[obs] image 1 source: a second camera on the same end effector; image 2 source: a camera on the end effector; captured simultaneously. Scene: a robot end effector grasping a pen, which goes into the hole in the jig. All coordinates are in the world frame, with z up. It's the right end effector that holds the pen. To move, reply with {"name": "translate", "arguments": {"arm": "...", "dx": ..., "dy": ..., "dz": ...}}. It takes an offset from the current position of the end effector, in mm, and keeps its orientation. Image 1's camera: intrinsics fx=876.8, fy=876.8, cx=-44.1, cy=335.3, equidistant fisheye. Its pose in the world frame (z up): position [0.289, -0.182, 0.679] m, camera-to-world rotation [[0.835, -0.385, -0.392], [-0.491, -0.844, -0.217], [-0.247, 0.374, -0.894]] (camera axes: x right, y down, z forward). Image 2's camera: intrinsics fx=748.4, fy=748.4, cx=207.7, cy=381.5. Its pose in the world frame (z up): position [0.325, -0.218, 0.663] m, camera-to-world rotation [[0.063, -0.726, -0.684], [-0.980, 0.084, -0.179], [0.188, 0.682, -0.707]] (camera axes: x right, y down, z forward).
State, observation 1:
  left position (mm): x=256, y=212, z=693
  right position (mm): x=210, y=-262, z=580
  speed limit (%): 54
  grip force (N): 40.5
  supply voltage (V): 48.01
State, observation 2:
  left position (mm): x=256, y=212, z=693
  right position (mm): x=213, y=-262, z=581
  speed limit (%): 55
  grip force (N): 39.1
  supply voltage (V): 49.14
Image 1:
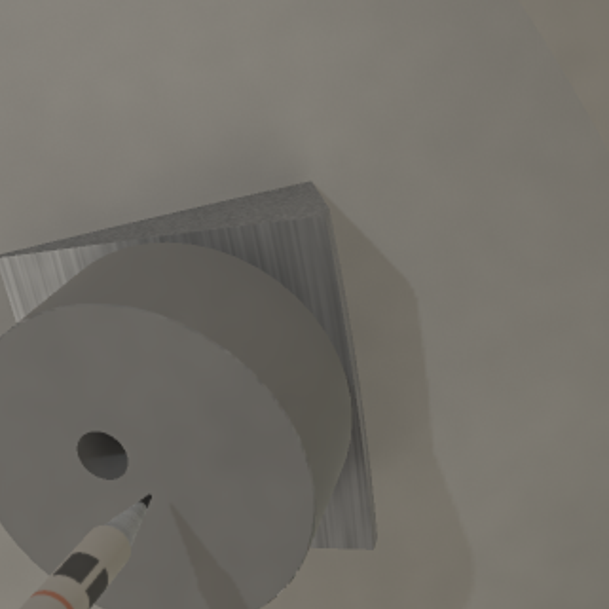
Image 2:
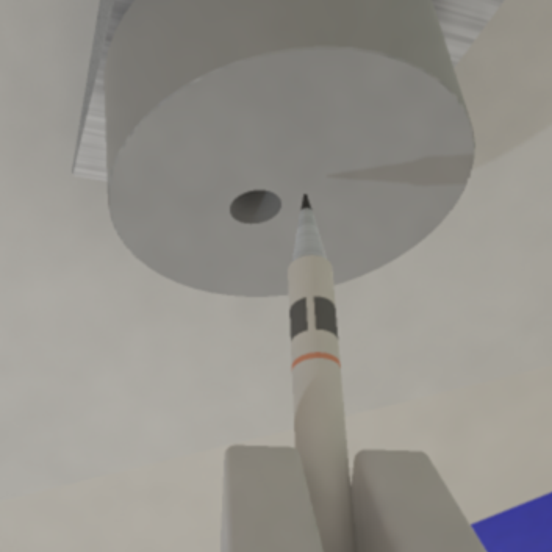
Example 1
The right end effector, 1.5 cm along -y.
{"name": "translate", "arguments": {"arm": "right", "dx": 0, "dy": -15, "dz": 0}}

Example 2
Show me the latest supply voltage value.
49.14 V

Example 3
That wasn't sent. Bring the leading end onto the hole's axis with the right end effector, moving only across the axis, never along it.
{"name": "translate", "arguments": {"arm": "right", "dx": -11, "dy": 9, "dz": -5}}
